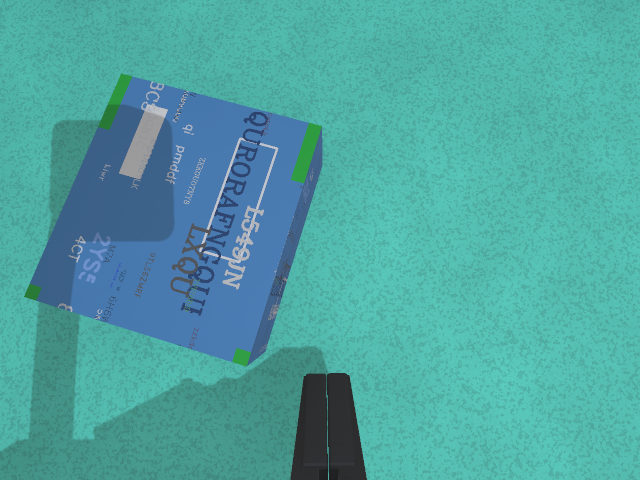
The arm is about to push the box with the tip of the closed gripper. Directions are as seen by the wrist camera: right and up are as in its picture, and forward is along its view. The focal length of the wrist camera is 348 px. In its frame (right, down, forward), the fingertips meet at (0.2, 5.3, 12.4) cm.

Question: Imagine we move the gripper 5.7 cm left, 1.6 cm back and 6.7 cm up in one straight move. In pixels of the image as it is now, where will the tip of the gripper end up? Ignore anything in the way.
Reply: (146, 196)

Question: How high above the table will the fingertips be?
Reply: 4.3 cm

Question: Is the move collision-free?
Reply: No
